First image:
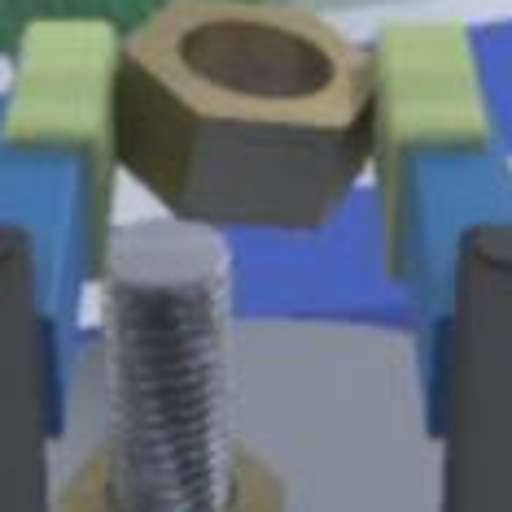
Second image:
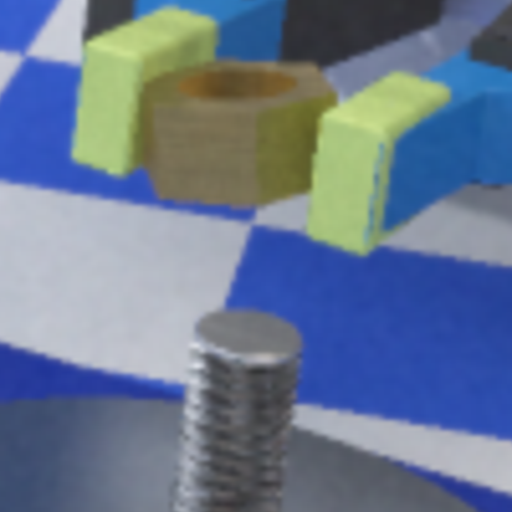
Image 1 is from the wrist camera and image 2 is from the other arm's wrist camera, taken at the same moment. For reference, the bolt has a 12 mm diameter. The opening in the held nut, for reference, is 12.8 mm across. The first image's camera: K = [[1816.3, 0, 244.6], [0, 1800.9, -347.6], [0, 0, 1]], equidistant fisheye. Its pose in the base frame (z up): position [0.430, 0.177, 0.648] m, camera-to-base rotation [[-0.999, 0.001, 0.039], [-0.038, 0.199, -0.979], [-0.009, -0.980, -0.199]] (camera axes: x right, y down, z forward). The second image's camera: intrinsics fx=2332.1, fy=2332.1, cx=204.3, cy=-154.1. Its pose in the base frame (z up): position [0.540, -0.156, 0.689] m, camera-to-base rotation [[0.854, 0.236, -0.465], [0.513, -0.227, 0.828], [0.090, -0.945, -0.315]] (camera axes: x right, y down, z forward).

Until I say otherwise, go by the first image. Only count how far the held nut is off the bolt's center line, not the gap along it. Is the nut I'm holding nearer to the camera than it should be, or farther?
It's nearer than it should be.

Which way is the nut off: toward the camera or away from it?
Toward the camera, 6.8 mm.

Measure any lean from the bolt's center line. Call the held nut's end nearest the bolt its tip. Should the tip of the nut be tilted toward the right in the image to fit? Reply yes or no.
yes
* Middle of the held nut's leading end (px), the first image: x=234, y=163
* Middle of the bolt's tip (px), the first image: x=164, y=250
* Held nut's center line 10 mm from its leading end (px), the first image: x=256, y=60
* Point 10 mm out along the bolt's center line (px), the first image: x=161, y=156
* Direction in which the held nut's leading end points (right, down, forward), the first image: [-0.18, 0.95, 0.27]
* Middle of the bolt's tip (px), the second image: x=248, y=332
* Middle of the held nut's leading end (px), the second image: x=240, y=177
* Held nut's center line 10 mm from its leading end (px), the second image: x=236, y=86
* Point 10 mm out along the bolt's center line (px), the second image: x=260, y=244
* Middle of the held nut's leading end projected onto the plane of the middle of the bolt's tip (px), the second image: x=225, y=292
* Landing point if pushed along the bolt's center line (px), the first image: x=235, y=293

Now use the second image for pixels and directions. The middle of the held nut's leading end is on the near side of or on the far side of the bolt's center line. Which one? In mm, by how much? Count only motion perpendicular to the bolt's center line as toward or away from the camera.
8.6 mm to the far side
